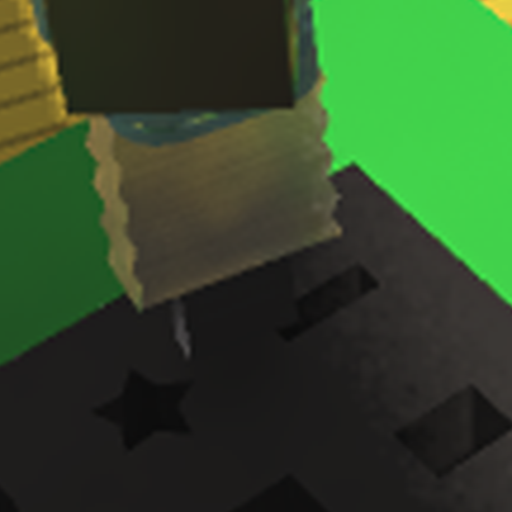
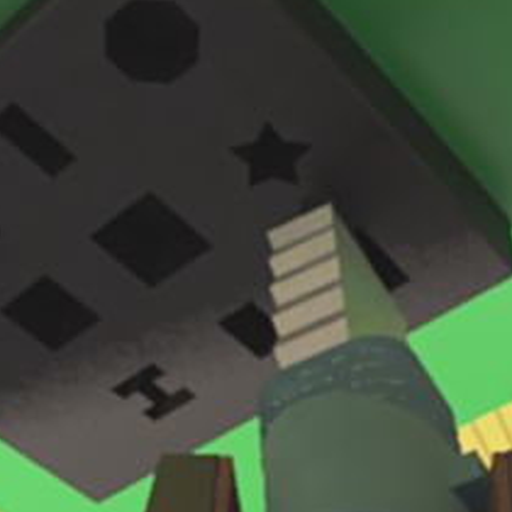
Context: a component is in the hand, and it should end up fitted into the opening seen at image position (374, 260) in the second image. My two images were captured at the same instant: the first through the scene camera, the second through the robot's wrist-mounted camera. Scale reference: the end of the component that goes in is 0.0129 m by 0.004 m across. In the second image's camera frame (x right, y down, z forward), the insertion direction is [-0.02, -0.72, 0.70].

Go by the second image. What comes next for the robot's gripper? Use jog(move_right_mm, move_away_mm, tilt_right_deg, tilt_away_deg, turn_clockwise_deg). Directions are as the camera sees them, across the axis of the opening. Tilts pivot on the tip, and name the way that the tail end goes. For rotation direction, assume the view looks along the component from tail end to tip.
jog(6.1, 9.1, -5, 2, -11)
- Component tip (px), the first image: (238, 332)
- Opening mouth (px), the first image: (322, 302)
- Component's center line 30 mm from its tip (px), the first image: (207, 124)
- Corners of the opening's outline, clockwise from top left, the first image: (263, 319), (357, 262), (381, 284), (286, 342)
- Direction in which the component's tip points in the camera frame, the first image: [0.02, 0.77, 0.64]
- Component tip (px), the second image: (332, 223)
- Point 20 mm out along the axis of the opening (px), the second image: (378, 355)
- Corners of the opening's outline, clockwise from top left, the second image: (335, 240), (359, 226), (412, 279), (389, 293)
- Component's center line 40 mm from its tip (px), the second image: (361, 430)
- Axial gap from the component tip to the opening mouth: 2.4 mm
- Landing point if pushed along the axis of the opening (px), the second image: (332, 213)
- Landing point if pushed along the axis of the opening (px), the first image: (239, 346)
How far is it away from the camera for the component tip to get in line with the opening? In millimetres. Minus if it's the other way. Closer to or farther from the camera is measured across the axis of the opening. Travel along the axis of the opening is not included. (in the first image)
5.2
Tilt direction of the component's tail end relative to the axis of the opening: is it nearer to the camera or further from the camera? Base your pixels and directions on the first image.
Further
